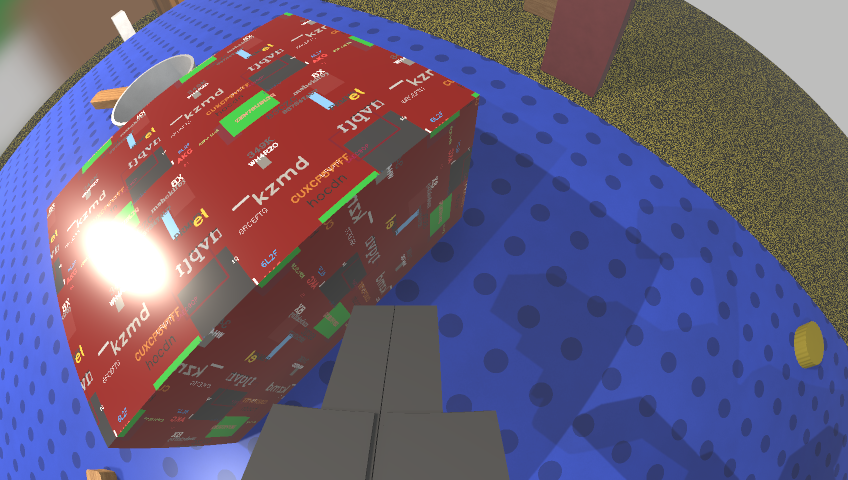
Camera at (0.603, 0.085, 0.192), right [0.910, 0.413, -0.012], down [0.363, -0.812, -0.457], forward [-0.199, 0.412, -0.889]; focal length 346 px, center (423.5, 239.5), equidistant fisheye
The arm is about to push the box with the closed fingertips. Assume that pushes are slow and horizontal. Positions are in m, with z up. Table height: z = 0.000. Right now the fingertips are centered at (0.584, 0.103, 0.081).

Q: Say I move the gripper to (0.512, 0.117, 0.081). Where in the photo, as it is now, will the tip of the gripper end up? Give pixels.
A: (255, 220)

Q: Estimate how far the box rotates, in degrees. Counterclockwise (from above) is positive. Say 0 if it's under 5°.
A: 0

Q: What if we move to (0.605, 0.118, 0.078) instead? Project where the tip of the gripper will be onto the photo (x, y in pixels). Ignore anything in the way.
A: (473, 319)

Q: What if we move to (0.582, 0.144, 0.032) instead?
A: (436, 276)

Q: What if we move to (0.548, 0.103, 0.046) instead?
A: (331, 312)
